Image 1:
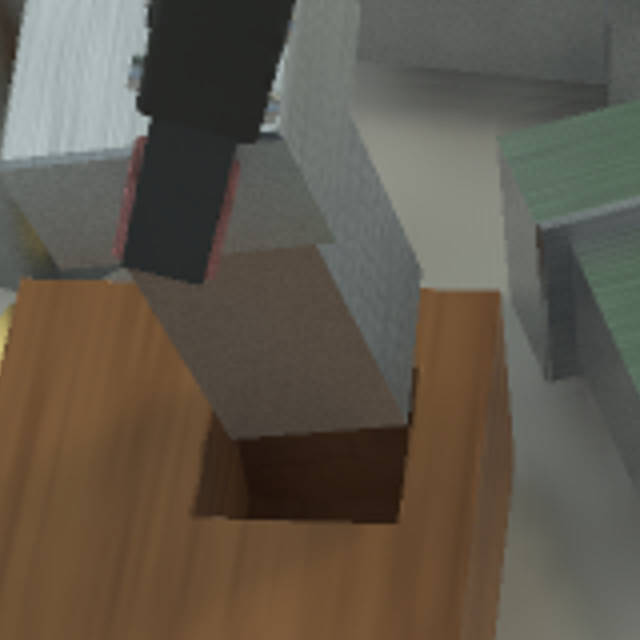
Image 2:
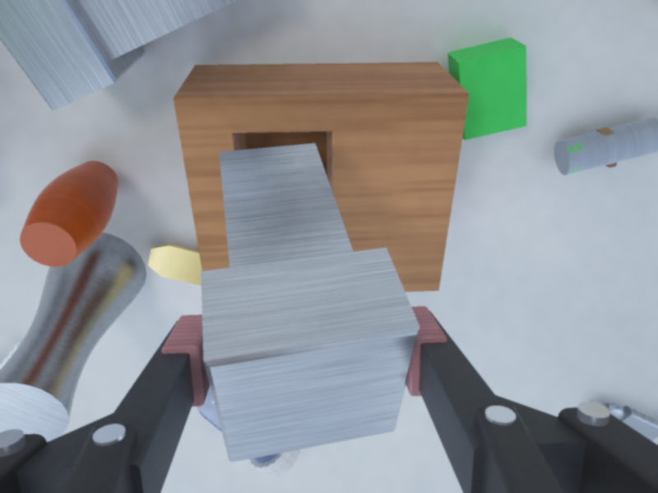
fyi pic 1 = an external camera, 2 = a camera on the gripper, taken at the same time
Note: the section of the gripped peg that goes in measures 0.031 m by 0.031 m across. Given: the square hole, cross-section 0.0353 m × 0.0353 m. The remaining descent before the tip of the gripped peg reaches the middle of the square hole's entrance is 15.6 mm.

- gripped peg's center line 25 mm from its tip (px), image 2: (279, 231)

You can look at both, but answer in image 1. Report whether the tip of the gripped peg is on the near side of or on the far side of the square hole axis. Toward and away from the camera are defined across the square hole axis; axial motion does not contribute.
far side
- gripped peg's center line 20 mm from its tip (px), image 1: (292, 289)

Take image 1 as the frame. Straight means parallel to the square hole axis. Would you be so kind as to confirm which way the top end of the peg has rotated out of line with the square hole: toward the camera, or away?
Toward

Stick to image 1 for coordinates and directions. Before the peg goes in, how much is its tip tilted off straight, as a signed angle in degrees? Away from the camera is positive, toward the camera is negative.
+6°
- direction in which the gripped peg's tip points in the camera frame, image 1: [0.23, 0.41, 0.88]
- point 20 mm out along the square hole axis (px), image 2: (284, 202)
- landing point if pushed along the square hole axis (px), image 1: (339, 419)

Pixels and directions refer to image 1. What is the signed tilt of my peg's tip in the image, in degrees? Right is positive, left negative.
12°

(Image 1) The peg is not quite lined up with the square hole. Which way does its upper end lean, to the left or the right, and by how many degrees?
To the left, 12°
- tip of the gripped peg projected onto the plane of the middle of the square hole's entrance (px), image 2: (271, 165)
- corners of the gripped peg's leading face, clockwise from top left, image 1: (257, 295), (416, 280), (403, 423), (241, 436)
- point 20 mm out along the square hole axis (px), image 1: (293, 361)
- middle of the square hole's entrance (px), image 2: (285, 177)

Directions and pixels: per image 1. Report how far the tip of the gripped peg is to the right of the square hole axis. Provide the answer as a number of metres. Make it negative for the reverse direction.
+0.0060

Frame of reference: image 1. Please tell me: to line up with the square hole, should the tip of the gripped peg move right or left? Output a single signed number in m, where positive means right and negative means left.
-0.0060
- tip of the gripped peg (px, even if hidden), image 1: (329, 358)
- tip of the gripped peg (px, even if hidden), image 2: (270, 184)
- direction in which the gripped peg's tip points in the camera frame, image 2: [-0.21, -0.67, 0.71]
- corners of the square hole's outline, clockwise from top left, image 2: (233, 133), (332, 131), (331, 217), (242, 219)
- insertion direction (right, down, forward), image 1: [0.05, 0.54, 0.84]
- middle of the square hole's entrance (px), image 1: (307, 440)

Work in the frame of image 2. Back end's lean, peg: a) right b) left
a

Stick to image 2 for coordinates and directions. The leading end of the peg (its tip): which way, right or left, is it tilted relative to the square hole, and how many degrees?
Left, 9°

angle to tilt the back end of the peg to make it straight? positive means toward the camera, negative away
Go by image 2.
+9°
